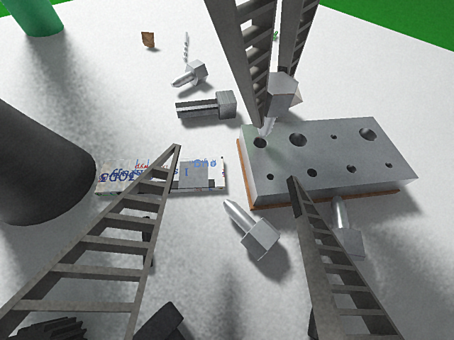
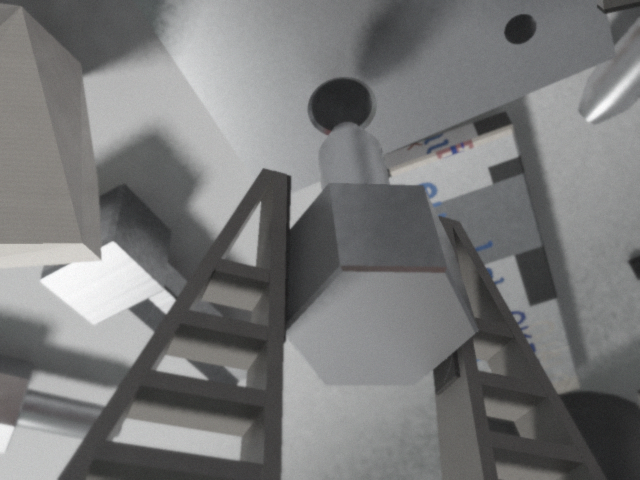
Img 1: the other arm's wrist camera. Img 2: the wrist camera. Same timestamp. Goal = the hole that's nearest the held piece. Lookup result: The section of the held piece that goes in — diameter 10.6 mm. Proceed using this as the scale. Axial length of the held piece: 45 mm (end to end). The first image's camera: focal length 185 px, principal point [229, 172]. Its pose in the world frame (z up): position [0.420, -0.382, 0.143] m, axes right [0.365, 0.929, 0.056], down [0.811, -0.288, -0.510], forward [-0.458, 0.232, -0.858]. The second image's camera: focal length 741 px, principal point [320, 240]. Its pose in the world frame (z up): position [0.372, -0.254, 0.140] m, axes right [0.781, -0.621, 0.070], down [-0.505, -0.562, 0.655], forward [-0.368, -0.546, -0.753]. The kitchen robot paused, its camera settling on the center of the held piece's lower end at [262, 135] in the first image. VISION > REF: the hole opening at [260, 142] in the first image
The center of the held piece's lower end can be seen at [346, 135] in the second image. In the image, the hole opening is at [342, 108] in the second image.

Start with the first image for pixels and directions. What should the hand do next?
It's lined up and straight, so push it straight in.
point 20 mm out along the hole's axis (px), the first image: [265, 124]
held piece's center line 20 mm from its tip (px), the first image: [268, 115]
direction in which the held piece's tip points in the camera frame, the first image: [-0.06, 0.51, 0.86]
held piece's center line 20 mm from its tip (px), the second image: [359, 208]
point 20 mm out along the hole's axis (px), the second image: [353, 173]
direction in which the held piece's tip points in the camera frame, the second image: [-0.07, -0.66, 0.75]
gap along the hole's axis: 9 mm
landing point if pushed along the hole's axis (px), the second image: [341, 107]
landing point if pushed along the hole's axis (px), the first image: [260, 142]
